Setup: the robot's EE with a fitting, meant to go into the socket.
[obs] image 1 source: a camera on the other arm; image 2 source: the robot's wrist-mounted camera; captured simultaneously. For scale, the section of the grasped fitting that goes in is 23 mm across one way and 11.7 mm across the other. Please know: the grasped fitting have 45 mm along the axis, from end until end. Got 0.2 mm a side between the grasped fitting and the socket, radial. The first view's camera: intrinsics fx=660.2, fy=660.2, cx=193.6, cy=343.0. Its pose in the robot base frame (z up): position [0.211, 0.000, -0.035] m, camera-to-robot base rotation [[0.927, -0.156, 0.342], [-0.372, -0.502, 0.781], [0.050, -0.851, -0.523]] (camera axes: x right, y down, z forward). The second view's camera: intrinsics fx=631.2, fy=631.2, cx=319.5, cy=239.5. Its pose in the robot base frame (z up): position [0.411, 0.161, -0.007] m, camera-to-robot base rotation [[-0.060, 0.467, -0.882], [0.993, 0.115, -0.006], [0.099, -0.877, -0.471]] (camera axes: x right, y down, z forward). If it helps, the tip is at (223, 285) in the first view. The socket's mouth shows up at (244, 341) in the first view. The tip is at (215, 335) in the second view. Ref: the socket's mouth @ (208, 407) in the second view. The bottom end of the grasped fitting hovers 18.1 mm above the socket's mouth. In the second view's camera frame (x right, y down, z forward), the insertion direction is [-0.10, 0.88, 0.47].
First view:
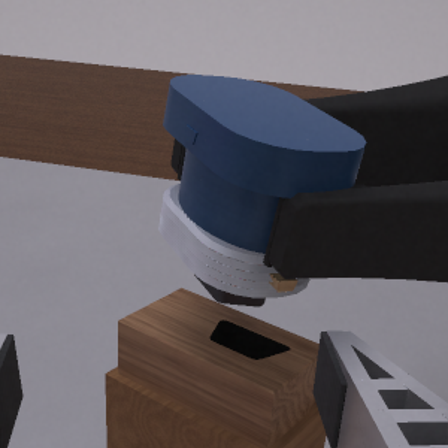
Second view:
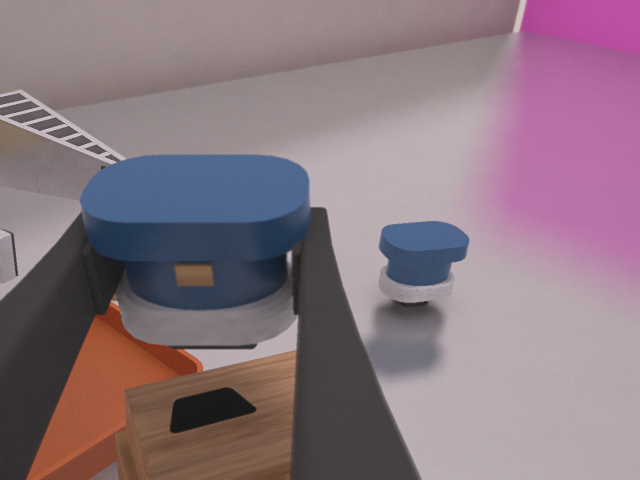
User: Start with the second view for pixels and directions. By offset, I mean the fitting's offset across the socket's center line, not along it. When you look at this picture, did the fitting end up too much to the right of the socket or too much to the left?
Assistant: right
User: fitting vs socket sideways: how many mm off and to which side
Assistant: 1.3 mm, right
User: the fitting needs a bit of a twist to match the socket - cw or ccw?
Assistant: ccw
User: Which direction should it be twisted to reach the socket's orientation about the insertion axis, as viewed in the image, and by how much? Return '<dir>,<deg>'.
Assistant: counterclockwise,26.1
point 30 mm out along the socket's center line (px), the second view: (210, 315)
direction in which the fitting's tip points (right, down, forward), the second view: [0.00, 0.84, 0.54]
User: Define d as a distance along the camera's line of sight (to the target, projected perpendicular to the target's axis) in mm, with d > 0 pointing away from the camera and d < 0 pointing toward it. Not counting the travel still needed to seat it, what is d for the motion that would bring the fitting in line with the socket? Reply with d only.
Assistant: -7.6
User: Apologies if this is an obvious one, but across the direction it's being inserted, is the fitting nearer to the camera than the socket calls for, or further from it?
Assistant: further
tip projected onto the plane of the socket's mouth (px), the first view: (218, 346)
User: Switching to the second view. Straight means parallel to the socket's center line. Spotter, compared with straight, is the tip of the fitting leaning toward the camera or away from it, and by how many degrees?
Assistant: Away from the camera, 4.0°
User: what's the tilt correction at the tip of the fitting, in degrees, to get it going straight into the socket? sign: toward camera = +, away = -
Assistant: +4.0°
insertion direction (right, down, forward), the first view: [-0.05, 0.85, 0.52]
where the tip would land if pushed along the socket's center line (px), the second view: (214, 387)
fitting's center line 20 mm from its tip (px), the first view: (239, 213)
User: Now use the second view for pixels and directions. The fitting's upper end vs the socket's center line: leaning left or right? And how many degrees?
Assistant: left, 6.2°
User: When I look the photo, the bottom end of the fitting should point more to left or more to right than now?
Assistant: left
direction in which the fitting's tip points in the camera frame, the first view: [-0.17, 0.81, 0.56]
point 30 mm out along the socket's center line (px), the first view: (255, 238)
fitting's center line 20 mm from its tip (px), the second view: (208, 273)
